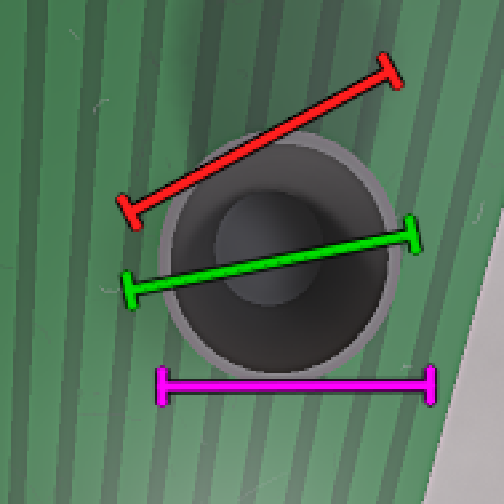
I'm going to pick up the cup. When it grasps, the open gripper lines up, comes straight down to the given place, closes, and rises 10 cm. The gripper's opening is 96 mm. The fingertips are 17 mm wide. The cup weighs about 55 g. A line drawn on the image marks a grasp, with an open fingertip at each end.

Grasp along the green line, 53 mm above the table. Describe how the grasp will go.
It's held firmly, and lifts cleanly.
